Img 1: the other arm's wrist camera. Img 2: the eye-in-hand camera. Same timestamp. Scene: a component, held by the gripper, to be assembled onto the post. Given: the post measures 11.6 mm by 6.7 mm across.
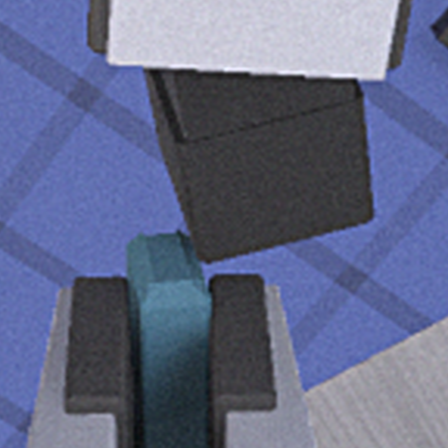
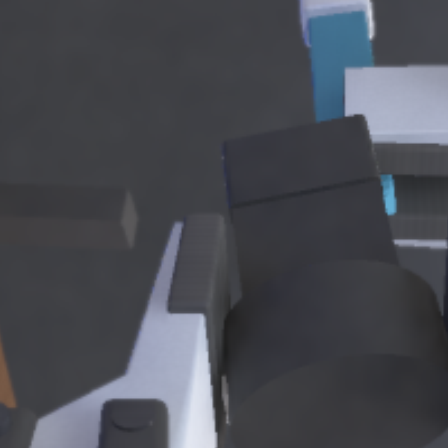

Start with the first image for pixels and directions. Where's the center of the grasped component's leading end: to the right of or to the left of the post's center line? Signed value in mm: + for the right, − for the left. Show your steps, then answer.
Leading end at (262, 179), post at (167, 257)
Gap along the axis ≈ 2.5 mm
Pushed straight on, it lands at (261, 202)
Its miss has a component of 93.1 px to the right
Scale that way ≈ 10.37 px/mm
Offset = 93.1 / 10.37 = 9.0 mm
Answer: 9.0

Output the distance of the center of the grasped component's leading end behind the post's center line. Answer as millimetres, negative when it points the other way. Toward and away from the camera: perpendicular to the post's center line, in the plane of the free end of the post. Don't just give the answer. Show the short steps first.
The first image: leading end at (262, 179), post at (167, 257)
The second image: leading end at (300, 167), post at (359, 207)
Let g be the gap along the axis, d the offset away from the first image's camera, and s the offset to the right in the first image
s ≈ 9.0 mm
In the first image it looks 7.4 mm out along the axis: 0.84 g + 0.54 d - 0.02 s = 7.4
In the second image it looks -8.2 mm across the axis (right is positive): -0.98 d + 0.18 s = -8.2
Solving: g = 2.6 mm, d = 10.0 mm
Answer: 10.0

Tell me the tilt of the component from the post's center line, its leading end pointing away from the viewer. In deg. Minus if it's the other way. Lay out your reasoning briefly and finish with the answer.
If it were straight, the component would be seen about 60° from end-on
It's seen about 54° from end-on
Its back end leans 60 - 54 = 6° toward the viewer, so its leading end points away from the viewer
Answer: 6

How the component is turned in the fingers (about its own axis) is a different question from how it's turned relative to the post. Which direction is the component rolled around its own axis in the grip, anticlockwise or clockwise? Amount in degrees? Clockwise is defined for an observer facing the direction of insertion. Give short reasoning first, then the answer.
Across its leading end, its midline runs from (177, 201) to (346, 158)
Square in the fingers, that would run from (176, 195) to (348, 164)
So it's rolled about 7° anticlockwise
Answer: anticlockwise, 7 degrees

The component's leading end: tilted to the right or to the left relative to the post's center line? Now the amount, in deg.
right, 9 degrees

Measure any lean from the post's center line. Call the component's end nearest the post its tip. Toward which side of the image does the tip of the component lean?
Right
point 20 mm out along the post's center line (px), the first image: (165, 60)
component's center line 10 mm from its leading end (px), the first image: (248, 93)
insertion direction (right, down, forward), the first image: [0.01, 0.76, 0.65]
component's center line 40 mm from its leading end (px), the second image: (339, 374)
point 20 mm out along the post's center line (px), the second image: (369, 286)
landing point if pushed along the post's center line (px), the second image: (300, 158)

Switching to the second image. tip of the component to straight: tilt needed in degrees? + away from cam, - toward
+10°
